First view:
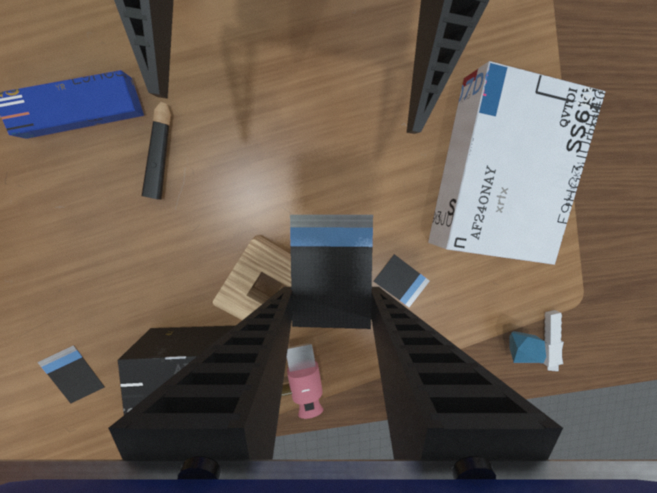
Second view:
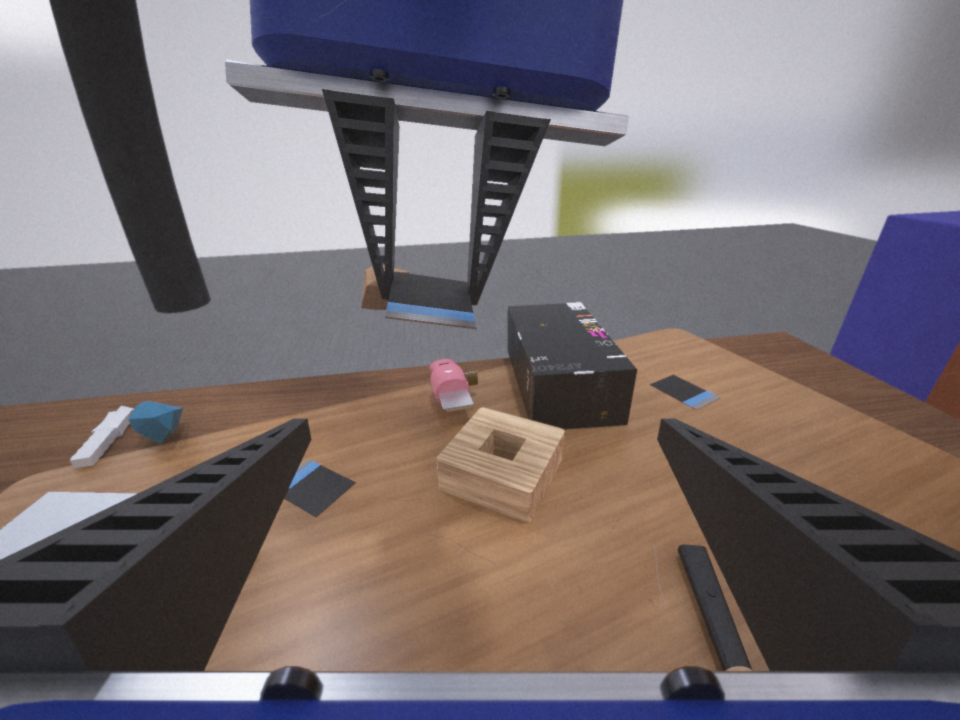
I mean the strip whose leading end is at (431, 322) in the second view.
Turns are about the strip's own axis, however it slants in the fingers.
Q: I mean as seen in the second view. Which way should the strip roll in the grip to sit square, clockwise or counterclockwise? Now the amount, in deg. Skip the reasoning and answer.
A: Counterclockwise, 4°

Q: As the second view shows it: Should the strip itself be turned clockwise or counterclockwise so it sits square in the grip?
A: Counterclockwise

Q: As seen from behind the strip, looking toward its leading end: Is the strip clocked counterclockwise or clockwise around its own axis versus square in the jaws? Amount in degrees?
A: Counterclockwise, 4°
